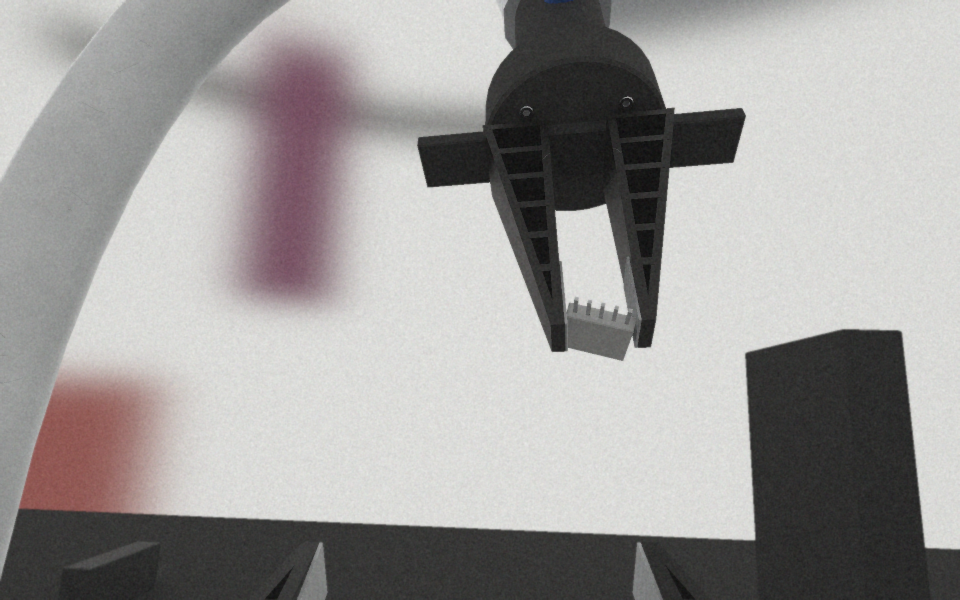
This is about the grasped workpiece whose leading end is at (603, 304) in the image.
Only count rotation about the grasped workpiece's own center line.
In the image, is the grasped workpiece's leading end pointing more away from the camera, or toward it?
Toward

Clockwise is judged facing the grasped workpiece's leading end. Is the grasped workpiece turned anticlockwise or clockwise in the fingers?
Clockwise
